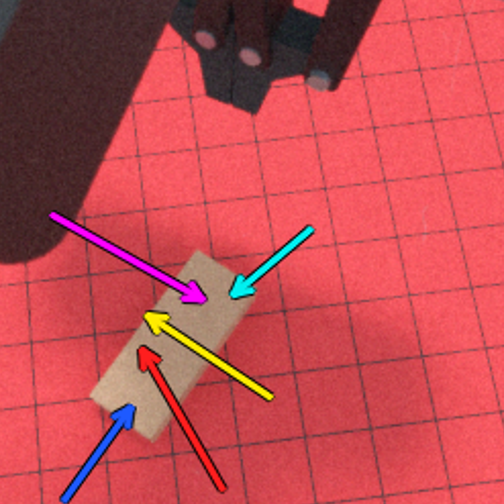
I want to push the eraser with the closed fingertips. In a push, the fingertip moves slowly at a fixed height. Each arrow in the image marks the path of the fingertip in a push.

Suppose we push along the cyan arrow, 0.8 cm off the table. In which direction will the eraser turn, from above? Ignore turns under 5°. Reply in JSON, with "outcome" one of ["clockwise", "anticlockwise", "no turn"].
{"outcome": "no turn"}
